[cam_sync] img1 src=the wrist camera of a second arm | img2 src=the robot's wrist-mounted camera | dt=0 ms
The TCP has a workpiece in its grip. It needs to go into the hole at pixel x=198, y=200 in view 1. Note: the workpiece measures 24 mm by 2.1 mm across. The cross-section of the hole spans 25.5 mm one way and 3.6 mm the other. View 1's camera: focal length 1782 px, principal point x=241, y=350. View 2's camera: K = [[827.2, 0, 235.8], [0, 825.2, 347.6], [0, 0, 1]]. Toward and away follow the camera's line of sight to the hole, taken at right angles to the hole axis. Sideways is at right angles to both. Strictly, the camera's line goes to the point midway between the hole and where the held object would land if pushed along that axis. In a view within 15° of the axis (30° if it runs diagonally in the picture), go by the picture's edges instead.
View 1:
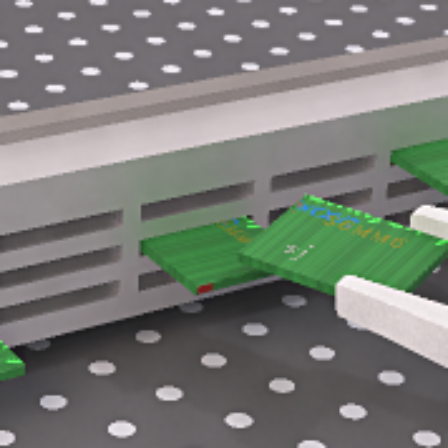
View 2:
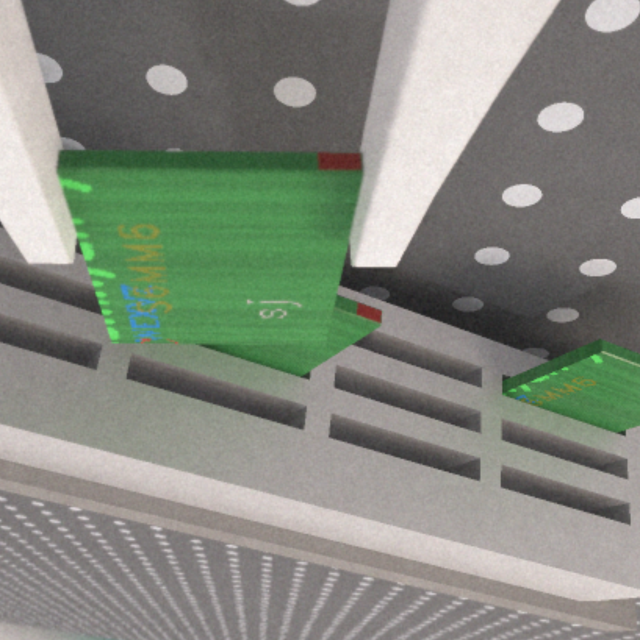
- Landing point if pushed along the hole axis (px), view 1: x=228, y=195

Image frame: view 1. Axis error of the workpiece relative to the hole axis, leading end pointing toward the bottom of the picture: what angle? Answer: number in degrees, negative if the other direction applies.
15
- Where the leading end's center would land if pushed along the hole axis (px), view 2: x=173, y=376
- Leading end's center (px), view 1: x=272, y=227
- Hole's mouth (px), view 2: x=220, y=392
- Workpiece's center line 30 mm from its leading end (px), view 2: x=210, y=175
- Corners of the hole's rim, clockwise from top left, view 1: x=141, y=204, x=255, y=180, x=253, y=196, x=140, y=222
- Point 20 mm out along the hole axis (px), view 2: x=289, y=342
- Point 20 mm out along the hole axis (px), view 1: x=255, y=243
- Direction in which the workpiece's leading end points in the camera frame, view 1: [-0.84, -0.32, 0.45]

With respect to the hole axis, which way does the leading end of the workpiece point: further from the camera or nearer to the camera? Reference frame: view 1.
Nearer

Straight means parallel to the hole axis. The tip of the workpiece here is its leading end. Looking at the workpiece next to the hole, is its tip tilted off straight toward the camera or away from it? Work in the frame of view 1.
Its tip is tilted off toward the camera.
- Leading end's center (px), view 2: x=218, y=336
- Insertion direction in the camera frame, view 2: [-0.40, 0.33, 0.85]

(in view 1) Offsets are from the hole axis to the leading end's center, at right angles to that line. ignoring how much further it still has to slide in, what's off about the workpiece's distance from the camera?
it's too far

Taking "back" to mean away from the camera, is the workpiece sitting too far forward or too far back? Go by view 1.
too far back
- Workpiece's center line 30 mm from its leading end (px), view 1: x=413, y=274
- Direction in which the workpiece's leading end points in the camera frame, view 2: [0.00, 0.42, 0.91]
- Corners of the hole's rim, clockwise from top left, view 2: x=131, y=352, x=307, y=405, x=304, y=430, x=125, y=378

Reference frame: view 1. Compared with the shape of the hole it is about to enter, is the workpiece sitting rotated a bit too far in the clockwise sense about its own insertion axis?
No
